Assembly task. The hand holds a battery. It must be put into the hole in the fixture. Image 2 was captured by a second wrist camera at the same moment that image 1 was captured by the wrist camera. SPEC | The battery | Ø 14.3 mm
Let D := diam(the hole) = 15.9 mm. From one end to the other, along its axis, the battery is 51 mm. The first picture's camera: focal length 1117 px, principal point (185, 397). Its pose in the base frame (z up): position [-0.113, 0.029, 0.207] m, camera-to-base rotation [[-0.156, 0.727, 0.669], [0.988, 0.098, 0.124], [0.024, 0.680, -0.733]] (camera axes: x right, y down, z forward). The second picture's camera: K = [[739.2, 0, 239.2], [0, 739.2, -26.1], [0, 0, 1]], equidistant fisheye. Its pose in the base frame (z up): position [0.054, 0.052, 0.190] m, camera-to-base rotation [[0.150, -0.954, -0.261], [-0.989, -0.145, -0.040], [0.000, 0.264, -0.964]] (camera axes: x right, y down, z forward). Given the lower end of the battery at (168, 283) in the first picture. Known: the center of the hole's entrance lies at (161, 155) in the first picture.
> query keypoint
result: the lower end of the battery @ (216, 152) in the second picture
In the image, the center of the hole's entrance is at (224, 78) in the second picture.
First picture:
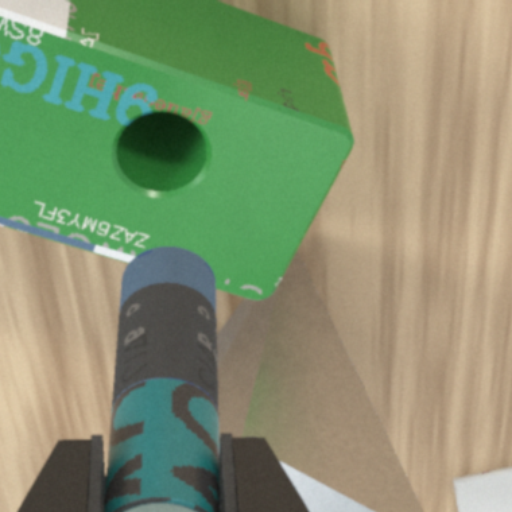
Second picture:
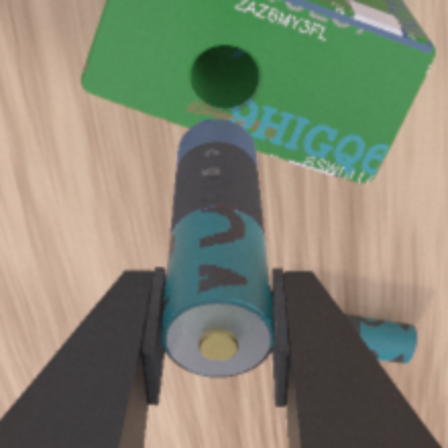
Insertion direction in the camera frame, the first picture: [-0.02, -0.68, 0.73]
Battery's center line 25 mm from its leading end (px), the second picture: (217, 230)
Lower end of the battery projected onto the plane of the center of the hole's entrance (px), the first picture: (165, 159)
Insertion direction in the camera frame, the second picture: [0.00, -0.26, 0.96]
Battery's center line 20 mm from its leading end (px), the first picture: (166, 371)
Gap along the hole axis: 36 mm
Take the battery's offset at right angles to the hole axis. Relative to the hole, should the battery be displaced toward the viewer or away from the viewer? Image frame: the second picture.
Away from the viewer
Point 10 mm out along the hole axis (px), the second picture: (223, 97)
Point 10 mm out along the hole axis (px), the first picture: (162, 186)
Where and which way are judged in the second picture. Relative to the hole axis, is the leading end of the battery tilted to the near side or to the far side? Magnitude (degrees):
0°
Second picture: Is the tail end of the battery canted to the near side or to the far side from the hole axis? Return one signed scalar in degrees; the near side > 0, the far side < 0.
0
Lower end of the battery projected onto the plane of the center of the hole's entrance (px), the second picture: (221, 75)
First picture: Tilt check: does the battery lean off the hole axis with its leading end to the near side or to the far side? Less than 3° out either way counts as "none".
none
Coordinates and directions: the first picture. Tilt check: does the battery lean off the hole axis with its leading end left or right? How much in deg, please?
2° right
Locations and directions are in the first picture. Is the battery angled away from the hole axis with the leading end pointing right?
Yes
